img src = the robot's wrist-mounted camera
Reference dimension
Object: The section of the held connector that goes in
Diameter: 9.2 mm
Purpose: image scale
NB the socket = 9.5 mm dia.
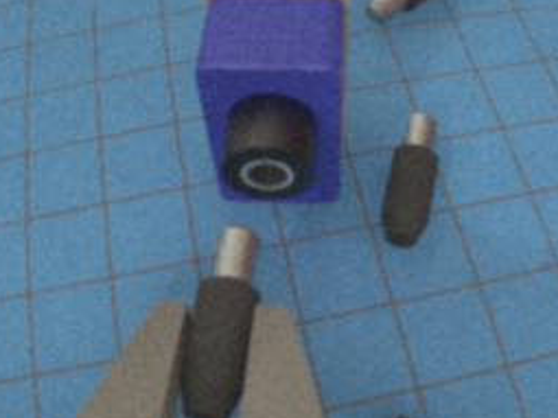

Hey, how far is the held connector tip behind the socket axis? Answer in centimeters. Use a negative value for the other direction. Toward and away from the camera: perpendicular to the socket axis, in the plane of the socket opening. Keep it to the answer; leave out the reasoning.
0.0

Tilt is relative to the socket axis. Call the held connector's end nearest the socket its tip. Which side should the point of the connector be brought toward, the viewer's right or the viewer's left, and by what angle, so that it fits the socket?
The viewer's left, 5°

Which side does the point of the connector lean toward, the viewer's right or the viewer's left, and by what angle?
The viewer's right, 5°

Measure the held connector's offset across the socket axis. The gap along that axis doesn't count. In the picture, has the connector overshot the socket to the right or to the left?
It has overshot to the left.
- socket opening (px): (267,175)
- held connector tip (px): (241,232)
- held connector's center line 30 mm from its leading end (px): (215,364)

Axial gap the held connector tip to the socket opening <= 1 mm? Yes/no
no
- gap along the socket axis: 1.5 cm
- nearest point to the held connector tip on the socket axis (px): (262,235)
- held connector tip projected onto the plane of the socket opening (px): (247,172)
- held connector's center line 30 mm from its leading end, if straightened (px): (229,366)
